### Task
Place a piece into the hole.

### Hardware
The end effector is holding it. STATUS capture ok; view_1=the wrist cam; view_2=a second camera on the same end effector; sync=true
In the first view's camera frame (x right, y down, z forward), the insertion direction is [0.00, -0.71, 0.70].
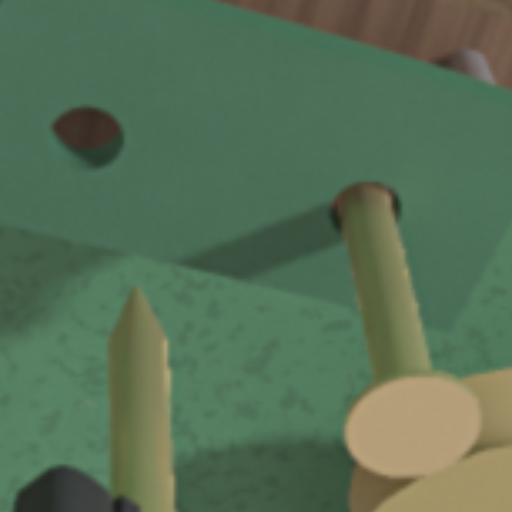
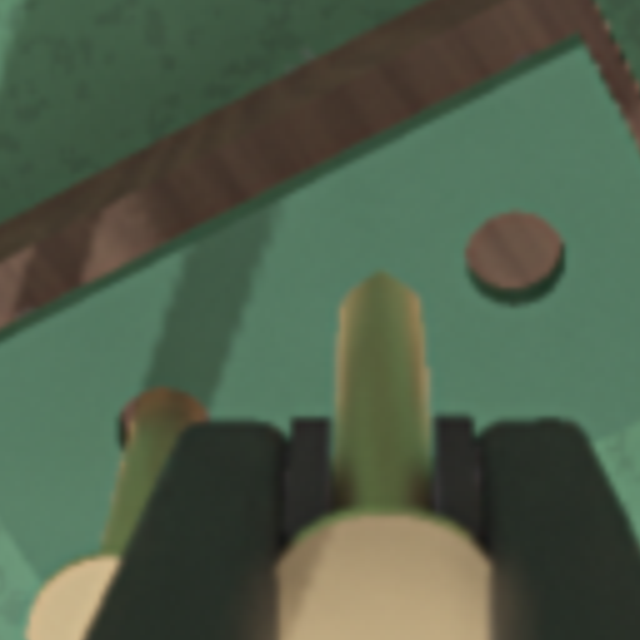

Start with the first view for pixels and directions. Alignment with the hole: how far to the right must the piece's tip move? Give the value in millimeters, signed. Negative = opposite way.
-5
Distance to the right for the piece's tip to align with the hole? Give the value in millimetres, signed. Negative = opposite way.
-5
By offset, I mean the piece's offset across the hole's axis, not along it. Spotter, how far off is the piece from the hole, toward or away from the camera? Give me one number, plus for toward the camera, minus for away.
-10 mm
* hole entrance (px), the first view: (86, 139)
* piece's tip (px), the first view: (135, 289)
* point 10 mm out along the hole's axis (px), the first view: (85, 194)
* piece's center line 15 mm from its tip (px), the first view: (138, 389)
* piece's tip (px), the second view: (381, 274)
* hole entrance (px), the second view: (515, 259)
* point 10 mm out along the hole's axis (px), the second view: (523, 305)
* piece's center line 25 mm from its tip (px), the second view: (382, 415)
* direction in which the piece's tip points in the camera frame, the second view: [0.02, -0.33, 0.94]
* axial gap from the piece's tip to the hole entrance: 13 mm
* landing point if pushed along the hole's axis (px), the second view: (380, 218)
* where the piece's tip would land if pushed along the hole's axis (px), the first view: (133, 215)
